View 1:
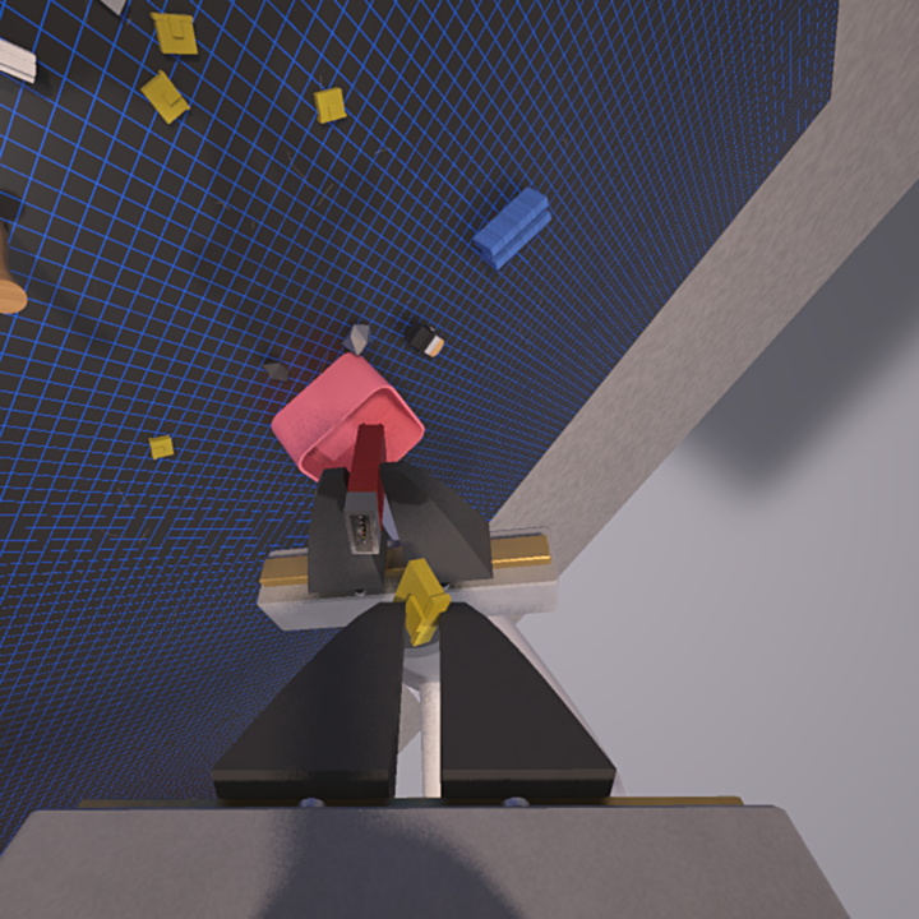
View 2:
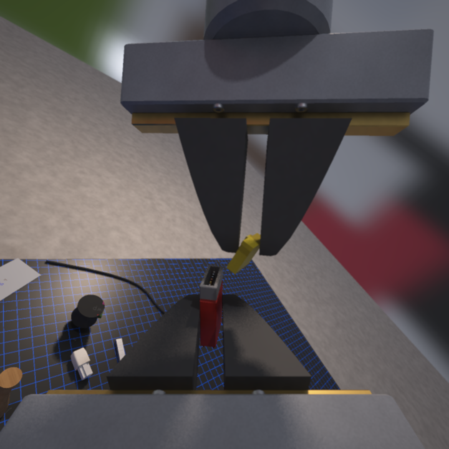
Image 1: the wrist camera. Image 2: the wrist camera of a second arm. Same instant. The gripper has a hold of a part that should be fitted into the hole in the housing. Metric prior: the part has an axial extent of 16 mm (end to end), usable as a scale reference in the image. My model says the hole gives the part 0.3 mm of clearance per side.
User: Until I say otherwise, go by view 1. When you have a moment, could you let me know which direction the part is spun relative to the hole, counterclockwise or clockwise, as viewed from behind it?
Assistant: Clockwise
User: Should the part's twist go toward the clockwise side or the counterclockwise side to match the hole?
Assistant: counterclockwise
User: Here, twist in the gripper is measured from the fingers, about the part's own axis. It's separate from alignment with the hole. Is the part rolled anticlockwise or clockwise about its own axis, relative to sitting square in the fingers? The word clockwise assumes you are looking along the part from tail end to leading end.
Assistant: clockwise
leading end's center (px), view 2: (238, 265)
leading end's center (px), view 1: (407, 579)
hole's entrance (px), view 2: (212, 275)
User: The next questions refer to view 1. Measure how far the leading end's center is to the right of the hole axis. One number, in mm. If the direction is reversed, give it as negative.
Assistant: 15
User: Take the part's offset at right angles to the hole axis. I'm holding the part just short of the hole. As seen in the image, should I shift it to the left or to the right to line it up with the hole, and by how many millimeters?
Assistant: To the left, 15 mm
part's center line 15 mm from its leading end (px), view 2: (254, 241)
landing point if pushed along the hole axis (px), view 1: (408, 547)
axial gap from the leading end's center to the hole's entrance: 11 mm
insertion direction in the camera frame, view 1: [-0.01, -0.71, 0.70]
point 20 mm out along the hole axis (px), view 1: (354, 593)
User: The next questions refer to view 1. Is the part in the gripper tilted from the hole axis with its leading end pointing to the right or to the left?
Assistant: left
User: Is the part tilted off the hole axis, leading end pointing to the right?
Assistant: no
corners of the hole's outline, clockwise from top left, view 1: (349, 514), (368, 514), (373, 551), (356, 551)
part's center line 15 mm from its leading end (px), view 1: (430, 620)
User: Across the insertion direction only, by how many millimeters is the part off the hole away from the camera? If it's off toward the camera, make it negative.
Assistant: +5 mm
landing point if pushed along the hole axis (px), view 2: (237, 285)
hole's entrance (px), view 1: (362, 534)
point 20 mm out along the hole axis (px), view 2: (212, 240)
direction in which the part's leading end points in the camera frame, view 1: [-0.47, -0.63, 0.62]
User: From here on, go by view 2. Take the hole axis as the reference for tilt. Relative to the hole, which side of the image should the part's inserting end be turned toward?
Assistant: Right
